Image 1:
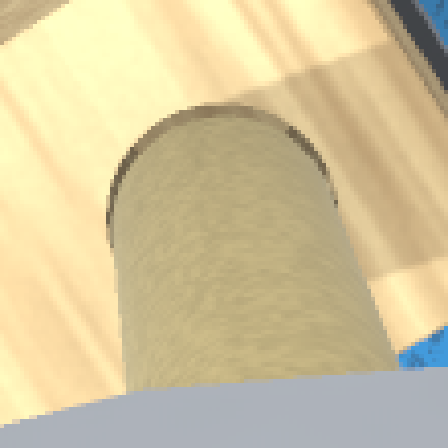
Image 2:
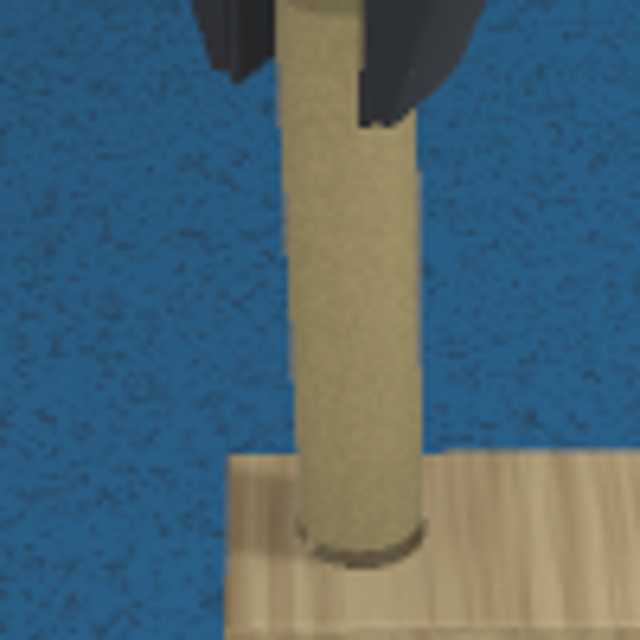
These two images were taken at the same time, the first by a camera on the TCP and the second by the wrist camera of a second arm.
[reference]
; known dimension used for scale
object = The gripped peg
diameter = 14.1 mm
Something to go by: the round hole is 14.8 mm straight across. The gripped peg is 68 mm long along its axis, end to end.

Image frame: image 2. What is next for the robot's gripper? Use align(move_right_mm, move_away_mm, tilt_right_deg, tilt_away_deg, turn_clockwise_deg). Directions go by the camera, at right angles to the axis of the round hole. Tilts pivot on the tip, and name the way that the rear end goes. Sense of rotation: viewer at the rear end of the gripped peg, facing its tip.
align(0.0, 0.1, 2, -1, 0)
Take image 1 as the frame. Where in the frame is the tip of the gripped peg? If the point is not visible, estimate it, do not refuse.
(223, 227)
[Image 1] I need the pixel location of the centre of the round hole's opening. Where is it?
(222, 217)
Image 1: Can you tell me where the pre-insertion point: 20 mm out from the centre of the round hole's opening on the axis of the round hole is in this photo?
(236, 327)
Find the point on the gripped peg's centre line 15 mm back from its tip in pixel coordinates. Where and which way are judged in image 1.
(243, 308)
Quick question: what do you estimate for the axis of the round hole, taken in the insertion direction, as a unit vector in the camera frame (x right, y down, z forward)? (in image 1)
[0.01, -0.05, 1.00]
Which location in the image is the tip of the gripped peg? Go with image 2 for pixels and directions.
(361, 512)
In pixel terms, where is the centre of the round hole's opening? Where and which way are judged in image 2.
(361, 527)
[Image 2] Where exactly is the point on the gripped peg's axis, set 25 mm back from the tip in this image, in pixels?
(355, 333)
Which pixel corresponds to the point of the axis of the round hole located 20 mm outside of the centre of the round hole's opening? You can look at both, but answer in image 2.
(362, 388)
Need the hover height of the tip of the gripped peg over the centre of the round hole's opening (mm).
2.3 mm
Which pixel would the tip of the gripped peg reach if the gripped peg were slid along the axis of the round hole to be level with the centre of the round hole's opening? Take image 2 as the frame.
(361, 527)
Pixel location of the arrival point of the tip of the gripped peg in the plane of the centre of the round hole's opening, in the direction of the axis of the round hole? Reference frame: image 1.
(222, 216)
